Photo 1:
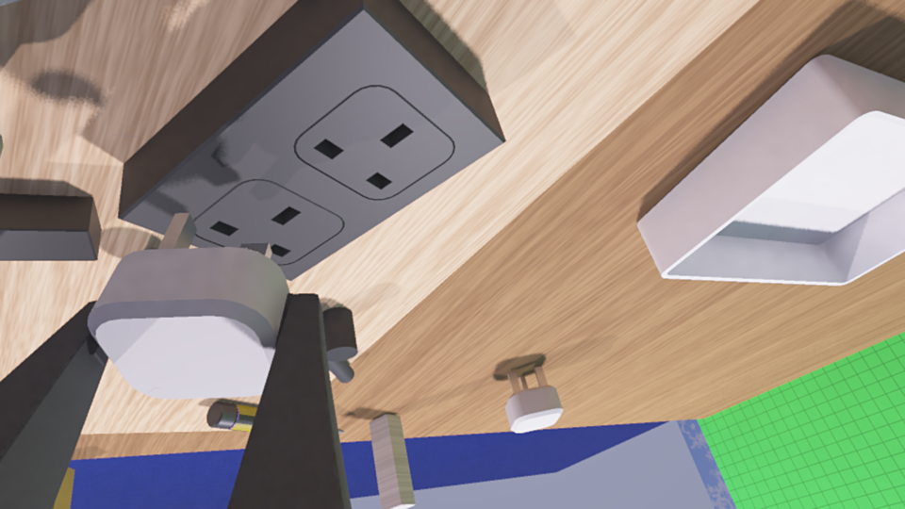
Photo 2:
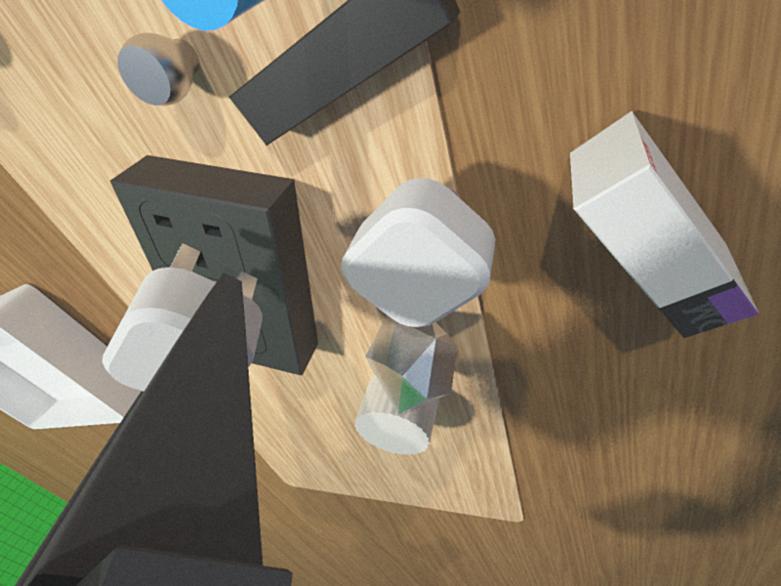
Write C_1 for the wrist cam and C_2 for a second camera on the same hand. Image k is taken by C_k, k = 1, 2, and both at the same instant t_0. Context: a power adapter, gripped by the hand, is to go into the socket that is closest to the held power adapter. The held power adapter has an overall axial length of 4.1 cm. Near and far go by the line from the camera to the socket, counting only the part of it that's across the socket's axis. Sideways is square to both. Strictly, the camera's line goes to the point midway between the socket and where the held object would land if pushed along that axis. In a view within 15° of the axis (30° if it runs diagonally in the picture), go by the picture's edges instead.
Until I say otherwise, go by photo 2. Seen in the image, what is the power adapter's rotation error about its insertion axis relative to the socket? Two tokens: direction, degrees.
clockwise 37.1

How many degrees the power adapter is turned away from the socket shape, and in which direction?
37.1° clockwise

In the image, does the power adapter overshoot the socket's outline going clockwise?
Yes.

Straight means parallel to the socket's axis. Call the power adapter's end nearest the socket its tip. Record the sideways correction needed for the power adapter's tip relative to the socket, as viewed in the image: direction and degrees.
Right, 12.8°

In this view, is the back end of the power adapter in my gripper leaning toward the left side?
No

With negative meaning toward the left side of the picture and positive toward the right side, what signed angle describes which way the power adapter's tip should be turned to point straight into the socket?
+12.8°

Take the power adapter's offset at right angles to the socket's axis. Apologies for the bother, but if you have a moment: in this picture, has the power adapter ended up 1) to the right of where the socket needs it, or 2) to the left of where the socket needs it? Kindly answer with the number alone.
1

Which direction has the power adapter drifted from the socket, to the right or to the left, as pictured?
It has drifted to the right.

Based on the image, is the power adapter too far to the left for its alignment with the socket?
No
